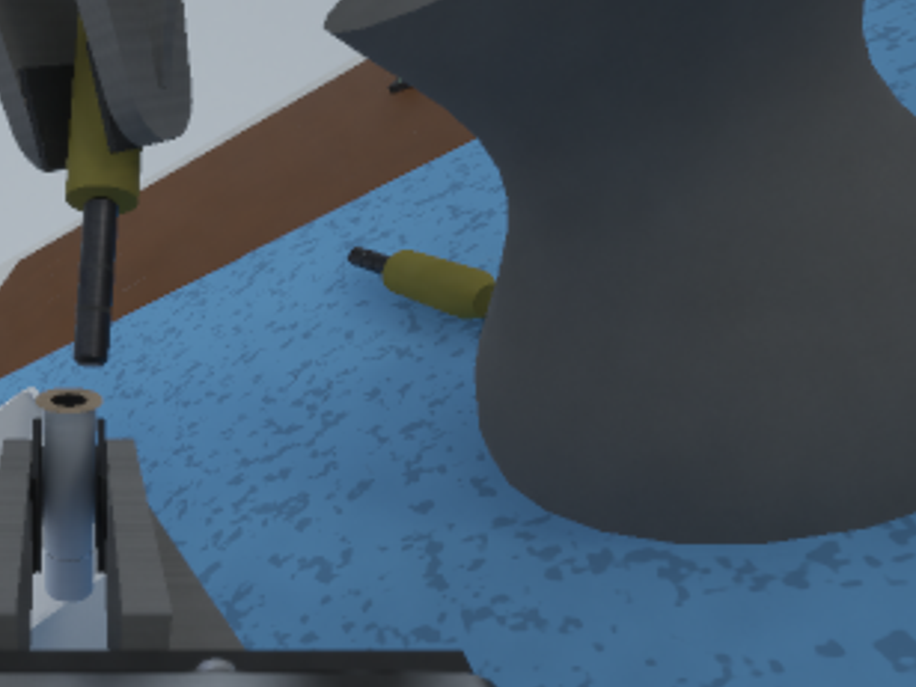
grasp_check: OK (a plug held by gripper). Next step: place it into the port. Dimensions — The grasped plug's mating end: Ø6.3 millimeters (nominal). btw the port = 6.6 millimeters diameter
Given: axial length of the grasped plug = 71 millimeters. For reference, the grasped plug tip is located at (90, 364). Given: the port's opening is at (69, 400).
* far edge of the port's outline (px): (69, 393)
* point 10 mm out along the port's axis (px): (69, 347)
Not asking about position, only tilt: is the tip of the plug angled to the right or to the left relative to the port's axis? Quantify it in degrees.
4° left
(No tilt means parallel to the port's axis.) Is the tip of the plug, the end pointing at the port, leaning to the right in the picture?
No
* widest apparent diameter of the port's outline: 36 px
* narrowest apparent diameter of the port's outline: 14 px
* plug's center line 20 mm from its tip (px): (97, 255)
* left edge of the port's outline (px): (50, 400)
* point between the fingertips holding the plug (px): (111, 155)
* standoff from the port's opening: 6.6 mm
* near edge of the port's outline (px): (68, 407)
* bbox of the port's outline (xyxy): [50, 393, 87, 407]
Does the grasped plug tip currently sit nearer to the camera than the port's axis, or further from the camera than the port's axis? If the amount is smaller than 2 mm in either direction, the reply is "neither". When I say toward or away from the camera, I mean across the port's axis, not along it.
neither
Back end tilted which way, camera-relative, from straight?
Away from the camera.
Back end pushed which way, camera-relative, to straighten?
Toward the camera.
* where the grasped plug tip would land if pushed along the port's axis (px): (89, 399)
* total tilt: 31°
